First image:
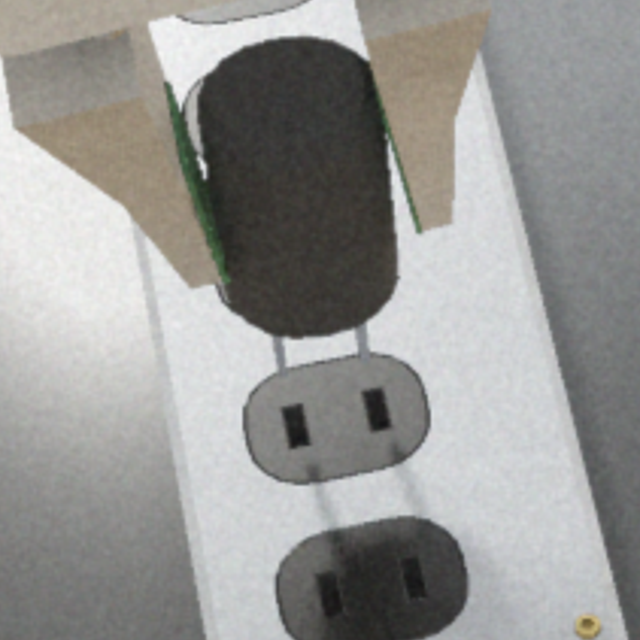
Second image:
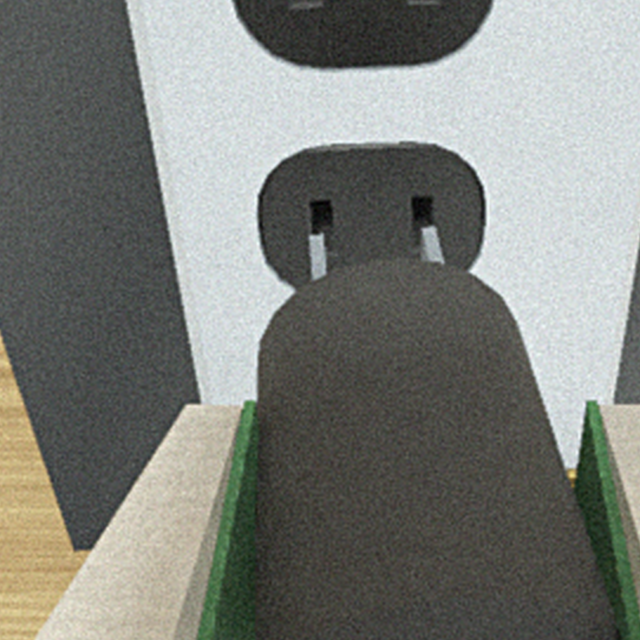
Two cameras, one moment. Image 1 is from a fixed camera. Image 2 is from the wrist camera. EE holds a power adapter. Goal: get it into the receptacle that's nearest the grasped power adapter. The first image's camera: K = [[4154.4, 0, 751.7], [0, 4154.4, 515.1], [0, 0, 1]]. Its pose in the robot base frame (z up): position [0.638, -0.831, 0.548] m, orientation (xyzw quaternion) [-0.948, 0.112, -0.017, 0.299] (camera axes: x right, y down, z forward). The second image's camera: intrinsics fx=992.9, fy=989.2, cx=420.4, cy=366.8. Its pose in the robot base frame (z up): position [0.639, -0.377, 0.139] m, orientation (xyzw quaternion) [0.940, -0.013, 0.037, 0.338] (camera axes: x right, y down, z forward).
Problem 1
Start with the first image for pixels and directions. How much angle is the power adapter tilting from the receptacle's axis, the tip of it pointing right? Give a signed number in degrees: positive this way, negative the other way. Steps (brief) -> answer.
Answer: Tip at (321, 356)
50 mm back along its center line: (295, 143)
If it were straight, that would be at (279, 145)
The difference has a component of 15.5 px right
At about 7.02 px/mm, that's 15.5 / 7.02 = 2.2 mm
Its rear end leans asin(2.2 / 50) = 3° that way, so its tip points left
Final answer: -3

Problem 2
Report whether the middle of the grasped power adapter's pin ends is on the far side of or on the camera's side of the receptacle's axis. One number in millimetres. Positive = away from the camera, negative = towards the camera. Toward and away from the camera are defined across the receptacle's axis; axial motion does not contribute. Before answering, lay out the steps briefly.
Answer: The first image: tip at (321, 356), receptacle at (336, 417)
The second image: tip at (373, 252), receptacle at (372, 226)
Let g be the gap along the axis, d the offset away from the first image's camera, and s the offset to the right in the first image
s ≈ -0.4 mm
In the first image it looks 9.7 mm out along the axis: 0.6 g + 0.8 d = 9.7
In the second image it looks 3.0 mm out along the axis: 0.52 g - 0.85 d + 0.04 s = 3.0
Solving: g = 11.5 mm, d = 3.5 mm
Final answer: 3.5

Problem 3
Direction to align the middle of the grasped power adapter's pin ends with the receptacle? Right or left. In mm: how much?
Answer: right, 0.4 mm

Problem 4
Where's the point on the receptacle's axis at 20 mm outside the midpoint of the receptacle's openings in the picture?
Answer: (320, 339)

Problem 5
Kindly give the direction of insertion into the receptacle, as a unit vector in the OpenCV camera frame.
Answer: [0.03, 0.57, 0.82]

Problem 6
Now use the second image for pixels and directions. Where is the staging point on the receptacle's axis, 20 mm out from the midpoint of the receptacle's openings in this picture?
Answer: (380, 320)

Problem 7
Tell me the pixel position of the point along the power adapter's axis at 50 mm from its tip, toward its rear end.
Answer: (428, 605)

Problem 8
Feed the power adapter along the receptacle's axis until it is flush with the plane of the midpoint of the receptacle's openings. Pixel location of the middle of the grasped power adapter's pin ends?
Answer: (369, 202)

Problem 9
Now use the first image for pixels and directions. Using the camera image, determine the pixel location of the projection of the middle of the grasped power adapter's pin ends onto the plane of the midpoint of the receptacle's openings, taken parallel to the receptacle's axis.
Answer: (330, 400)
